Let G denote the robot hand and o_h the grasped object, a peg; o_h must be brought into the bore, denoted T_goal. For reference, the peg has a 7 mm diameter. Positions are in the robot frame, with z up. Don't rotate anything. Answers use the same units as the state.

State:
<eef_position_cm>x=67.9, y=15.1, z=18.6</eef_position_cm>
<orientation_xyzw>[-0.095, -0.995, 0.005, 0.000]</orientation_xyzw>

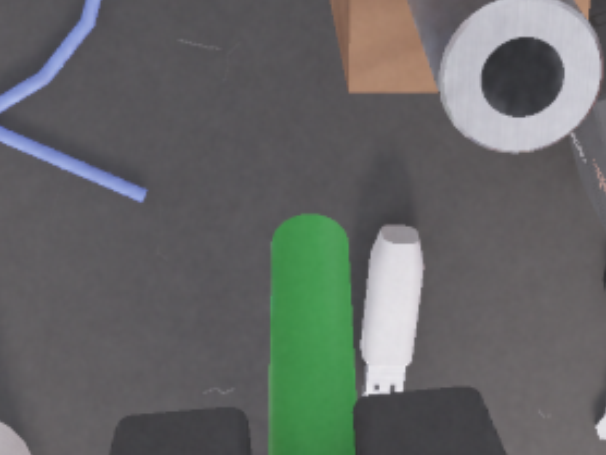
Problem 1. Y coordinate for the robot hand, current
15.1
